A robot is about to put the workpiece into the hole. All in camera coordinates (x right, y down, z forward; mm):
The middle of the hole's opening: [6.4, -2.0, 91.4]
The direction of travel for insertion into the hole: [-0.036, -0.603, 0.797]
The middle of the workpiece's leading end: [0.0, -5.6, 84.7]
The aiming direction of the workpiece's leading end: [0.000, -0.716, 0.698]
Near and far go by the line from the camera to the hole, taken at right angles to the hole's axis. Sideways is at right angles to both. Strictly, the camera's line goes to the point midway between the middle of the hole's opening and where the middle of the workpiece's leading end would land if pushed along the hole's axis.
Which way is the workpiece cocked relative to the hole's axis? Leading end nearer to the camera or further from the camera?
Nearer

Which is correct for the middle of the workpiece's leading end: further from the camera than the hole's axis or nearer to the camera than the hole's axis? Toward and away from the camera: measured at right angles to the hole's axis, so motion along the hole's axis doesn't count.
Nearer

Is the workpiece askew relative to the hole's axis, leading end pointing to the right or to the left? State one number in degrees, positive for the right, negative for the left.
3

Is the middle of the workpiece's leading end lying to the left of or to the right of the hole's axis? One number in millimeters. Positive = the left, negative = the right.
5.7
